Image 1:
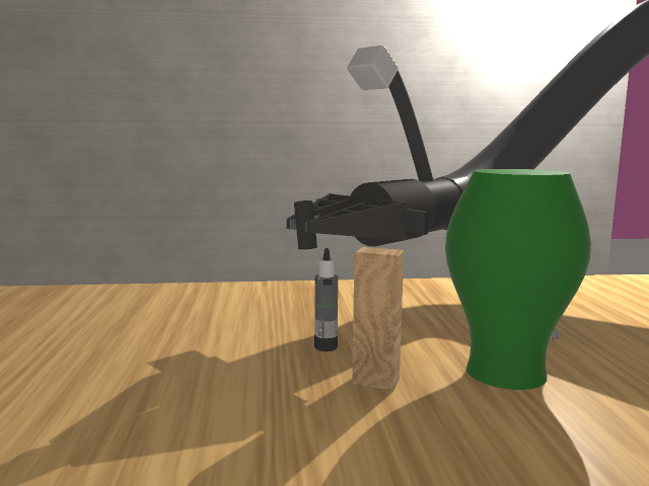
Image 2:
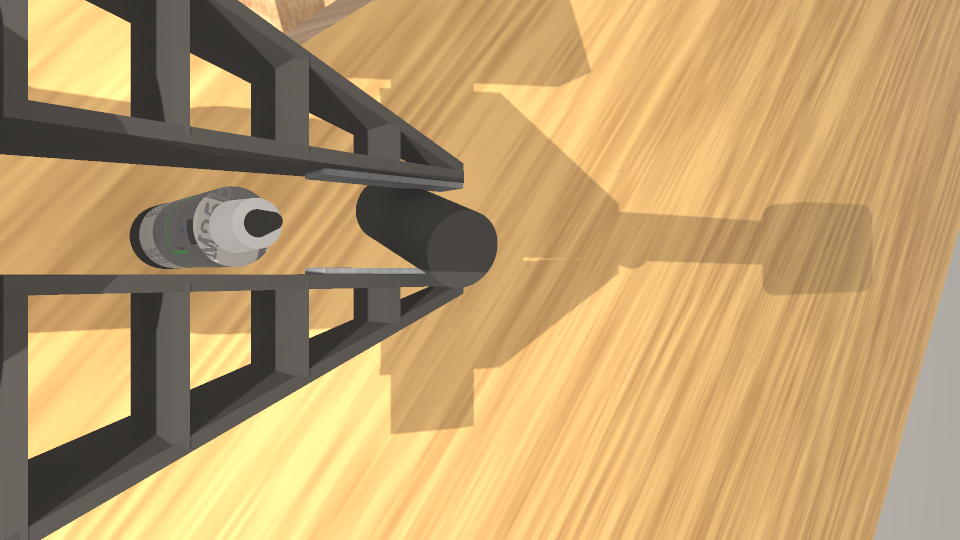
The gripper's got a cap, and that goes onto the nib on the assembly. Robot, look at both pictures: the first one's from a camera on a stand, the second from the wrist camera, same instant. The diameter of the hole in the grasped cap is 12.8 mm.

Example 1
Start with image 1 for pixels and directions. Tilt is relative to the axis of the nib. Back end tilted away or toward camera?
away
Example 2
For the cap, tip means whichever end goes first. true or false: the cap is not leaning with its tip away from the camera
true
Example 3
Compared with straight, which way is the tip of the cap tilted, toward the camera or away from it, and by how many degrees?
Toward the camera, 17°
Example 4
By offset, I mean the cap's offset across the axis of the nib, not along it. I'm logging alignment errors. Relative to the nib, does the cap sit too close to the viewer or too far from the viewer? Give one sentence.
It sits too close to the viewer.
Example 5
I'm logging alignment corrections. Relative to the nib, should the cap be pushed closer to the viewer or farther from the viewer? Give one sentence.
It should be pushed farther from the viewer.
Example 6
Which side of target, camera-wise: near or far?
Near.
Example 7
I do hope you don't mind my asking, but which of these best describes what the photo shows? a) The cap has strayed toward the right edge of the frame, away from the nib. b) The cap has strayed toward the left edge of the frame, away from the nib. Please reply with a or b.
b
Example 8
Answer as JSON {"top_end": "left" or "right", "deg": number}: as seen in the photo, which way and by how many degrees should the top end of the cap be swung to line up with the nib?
{"top_end": "right", "deg": 6}
